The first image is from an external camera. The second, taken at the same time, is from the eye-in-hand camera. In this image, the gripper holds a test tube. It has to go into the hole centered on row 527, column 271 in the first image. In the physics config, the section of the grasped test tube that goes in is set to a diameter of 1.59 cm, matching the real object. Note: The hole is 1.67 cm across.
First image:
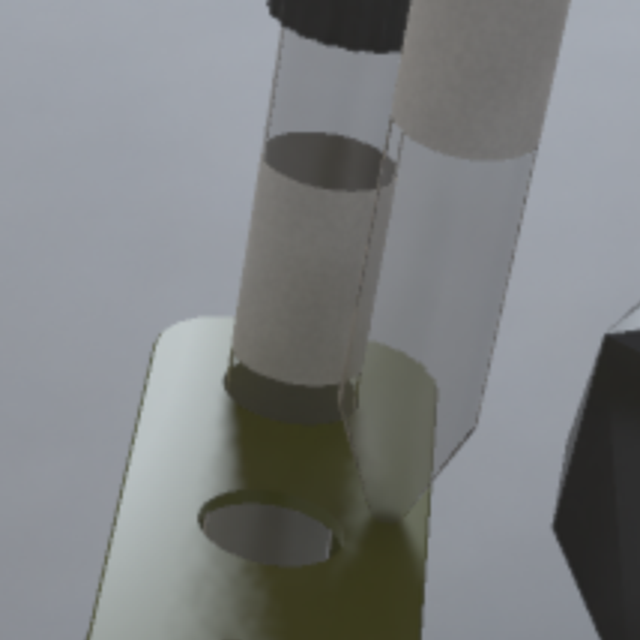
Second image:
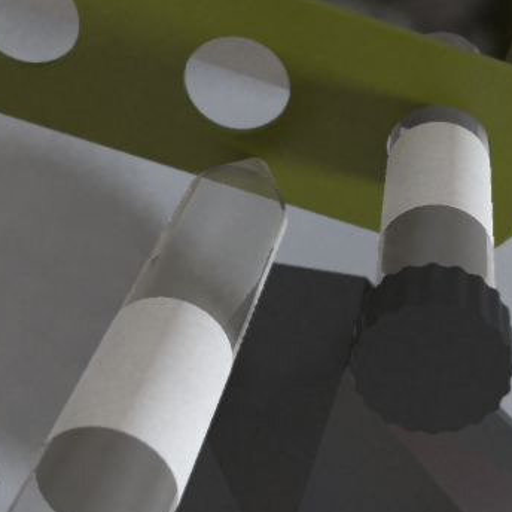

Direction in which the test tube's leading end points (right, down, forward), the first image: [-0.16, 0.78, 0.61]
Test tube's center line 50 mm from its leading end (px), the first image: (466, 121)
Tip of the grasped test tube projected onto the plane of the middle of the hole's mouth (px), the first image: (386, 515)
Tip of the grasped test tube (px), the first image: (386, 513)
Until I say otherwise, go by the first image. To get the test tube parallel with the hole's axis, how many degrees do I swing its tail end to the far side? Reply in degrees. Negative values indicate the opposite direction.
5
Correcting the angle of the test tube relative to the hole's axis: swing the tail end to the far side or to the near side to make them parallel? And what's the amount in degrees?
Far side, 5°
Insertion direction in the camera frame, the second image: [0.03, -0.49, 0.87]
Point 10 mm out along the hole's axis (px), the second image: (225, 115)
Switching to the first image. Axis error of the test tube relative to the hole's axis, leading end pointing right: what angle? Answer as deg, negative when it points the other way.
-1
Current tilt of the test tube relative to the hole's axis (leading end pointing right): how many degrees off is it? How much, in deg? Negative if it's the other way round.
-1
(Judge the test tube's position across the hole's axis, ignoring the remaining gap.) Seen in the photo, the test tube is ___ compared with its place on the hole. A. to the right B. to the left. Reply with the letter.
A
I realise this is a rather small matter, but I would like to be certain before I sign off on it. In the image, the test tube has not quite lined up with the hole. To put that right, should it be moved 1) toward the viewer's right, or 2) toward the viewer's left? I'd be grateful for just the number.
2
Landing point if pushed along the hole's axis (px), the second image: (256, 167)
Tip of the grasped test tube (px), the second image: (255, 168)
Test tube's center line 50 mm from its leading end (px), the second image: (169, 351)
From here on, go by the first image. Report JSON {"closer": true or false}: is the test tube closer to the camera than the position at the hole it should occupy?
{"closer": false}
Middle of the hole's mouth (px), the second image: (236, 86)
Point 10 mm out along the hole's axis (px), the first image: (284, 448)
